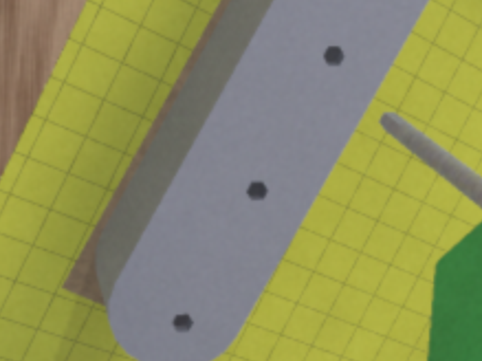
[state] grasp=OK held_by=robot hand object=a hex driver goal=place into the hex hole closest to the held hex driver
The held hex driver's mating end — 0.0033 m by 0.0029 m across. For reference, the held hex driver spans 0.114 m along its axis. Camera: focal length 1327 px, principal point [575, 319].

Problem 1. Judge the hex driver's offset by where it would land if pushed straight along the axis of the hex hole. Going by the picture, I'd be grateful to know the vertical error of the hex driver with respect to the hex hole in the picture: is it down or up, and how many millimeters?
Down, 4.3 mm
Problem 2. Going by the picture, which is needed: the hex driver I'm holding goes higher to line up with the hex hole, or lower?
higher
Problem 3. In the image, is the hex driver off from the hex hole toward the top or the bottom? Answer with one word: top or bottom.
bottom
